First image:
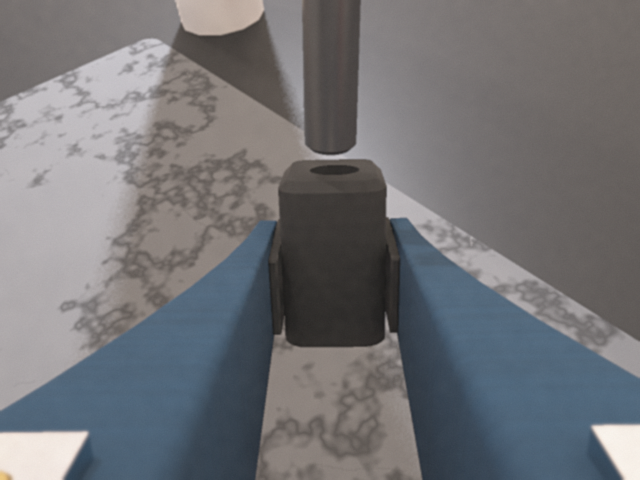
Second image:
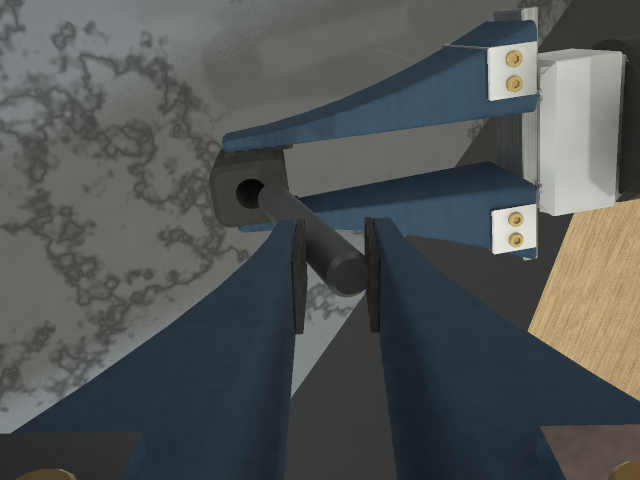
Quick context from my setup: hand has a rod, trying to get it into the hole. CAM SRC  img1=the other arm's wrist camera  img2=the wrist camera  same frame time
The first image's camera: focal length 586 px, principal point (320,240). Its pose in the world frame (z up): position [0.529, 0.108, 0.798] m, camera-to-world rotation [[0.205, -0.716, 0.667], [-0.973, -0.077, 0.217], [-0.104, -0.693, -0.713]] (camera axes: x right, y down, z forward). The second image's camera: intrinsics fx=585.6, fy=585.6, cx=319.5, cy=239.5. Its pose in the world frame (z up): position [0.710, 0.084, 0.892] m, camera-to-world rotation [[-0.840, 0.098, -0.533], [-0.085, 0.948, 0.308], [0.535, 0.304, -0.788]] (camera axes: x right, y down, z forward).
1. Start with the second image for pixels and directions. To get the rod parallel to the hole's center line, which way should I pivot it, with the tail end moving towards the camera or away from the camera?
away

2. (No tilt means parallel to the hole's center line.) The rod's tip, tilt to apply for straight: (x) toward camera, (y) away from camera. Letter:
x

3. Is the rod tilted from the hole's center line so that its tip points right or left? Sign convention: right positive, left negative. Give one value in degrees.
-12
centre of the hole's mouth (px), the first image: (334,169)
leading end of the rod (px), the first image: (330,147)
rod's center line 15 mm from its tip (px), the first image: (330,71)
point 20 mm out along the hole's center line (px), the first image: (332,71)
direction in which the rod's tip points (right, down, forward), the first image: [0.00, 0.86, 0.51]
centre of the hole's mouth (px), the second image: (251,194)
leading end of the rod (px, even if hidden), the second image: (272,198)
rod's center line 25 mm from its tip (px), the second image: (291,216)
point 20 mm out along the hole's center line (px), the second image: (250,211)
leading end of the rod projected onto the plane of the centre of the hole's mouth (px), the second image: (272,193)
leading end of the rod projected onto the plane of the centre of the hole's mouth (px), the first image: (331,177)
